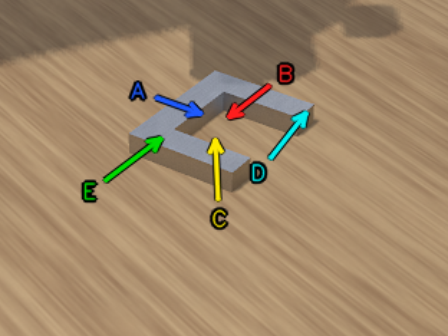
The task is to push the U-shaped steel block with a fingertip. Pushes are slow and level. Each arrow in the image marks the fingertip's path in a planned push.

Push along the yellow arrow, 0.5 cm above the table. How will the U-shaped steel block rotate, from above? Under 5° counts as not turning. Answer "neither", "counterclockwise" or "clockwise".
counterclockwise
